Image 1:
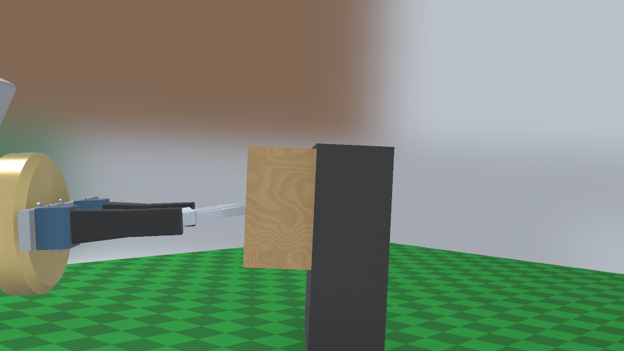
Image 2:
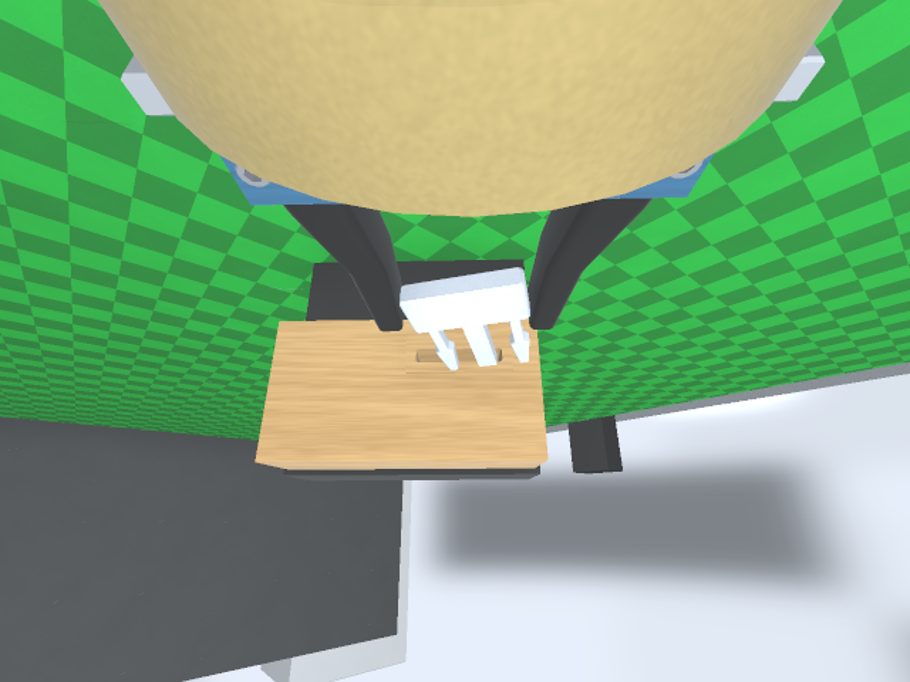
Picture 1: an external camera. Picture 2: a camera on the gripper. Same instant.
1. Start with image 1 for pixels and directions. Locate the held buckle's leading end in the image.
x=243, y=208
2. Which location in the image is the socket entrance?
x=252, y=217
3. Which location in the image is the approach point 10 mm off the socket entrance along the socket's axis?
x=234, y=217
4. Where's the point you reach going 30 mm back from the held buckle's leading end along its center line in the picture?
x=191, y=215
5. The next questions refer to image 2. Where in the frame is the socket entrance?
x=459, y=355
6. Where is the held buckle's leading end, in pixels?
x=488, y=360
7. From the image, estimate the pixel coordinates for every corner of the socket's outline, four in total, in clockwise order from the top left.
x=416, y=349, x=501, y=347, x=502, y=361, x=415, y=362
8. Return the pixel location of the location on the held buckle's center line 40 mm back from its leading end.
x=462, y=295
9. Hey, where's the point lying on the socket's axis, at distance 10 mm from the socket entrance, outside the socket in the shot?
x=458, y=345
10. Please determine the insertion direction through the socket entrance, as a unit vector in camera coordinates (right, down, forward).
[0.02, 0.38, 0.93]
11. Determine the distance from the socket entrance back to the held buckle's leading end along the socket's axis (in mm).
6 mm
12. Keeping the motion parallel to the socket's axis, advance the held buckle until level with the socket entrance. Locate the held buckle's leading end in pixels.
x=487, y=365
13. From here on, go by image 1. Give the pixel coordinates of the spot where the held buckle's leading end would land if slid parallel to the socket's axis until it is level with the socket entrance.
x=253, y=208
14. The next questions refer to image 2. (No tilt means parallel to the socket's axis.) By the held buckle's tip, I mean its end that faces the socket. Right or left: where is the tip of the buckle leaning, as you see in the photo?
right
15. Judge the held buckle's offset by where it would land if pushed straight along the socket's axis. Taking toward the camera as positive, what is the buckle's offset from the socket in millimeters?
4 mm
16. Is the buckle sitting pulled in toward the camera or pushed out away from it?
Pulled in toward the camera, 4 mm.
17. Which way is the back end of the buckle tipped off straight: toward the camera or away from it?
The back end is tipped away from the camera.
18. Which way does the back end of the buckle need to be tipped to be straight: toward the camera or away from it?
The back end needs to be tipped toward the camera.
